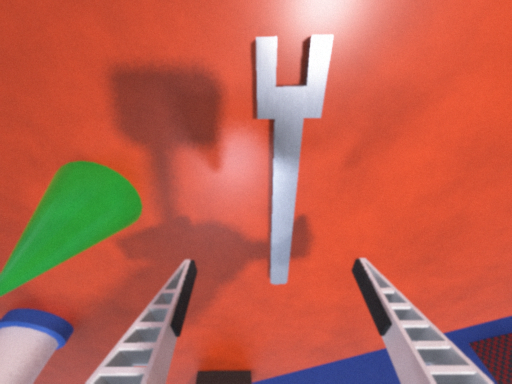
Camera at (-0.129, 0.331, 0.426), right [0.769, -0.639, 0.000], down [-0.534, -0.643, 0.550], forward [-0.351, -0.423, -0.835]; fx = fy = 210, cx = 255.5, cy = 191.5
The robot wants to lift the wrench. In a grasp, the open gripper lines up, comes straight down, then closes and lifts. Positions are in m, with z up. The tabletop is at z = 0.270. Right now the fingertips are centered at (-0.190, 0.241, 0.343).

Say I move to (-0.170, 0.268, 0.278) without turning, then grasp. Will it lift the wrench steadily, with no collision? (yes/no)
yes

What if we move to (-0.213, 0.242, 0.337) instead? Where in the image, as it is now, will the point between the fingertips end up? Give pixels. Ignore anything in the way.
(246, 271)

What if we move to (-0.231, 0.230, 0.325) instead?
(239, 273)
